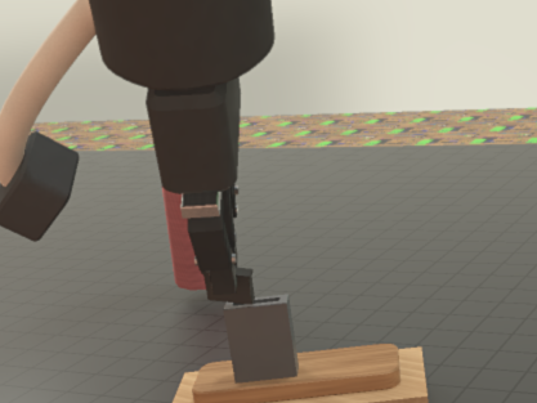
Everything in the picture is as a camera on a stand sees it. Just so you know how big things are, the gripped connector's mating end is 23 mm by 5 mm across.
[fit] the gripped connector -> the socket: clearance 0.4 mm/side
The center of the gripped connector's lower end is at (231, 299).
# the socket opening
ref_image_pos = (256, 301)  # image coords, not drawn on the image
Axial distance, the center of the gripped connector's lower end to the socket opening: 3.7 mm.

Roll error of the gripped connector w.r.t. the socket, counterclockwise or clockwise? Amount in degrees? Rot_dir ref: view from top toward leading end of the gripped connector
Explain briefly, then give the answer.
Across its leading end, its midline runs from (209, 297) to (253, 301)
Matched to the socket, that would run from (208, 300) to (254, 298)
So it's rolled about 12° clockwise
Answer: Clockwise, 12°
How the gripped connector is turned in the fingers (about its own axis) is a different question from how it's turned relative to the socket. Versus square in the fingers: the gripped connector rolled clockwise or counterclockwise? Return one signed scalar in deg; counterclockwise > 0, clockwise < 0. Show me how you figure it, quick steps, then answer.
Across its leading end, its midline runs from (209, 297) to (253, 301)
Square in the fingers, that would run from (208, 301) to (254, 297)
So it's rolled about 14° clockwise
Answer: -14
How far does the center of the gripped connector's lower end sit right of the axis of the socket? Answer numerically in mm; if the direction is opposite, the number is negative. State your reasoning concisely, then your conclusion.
Leading end at (231, 299), socket at (256, 301)
Gap along the axis ≈ 3.7 mm
Pushed straight in, it lands at (232, 306)
Its miss has a component of 24.1 px left
Scale that way ≈ 2.03 px/mm
Offset = 24.1 / 2.03 = 11.9 mm
Answer: -11.9
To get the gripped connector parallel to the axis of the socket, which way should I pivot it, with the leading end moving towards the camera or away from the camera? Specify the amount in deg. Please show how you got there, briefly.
Leading end at (231, 299)
10 mm back along its center line: (229, 284)
If it were straight, that would be at (228, 280)
The difference has a component of 2.5 px towards the camera
At about 0.6 px/mm, that's 2.5 / 0.6 = 4.2 mm
Its top leans asin(4.2 / 10) = 25° that way, so its leading end points away from the camera
Answer: Towards, 25°
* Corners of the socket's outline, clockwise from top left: (233, 302), (280, 297), (279, 300), (231, 306)
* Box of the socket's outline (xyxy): [231, 297, 280, 306]
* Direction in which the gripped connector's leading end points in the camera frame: [0.01, 0.76, 0.66]
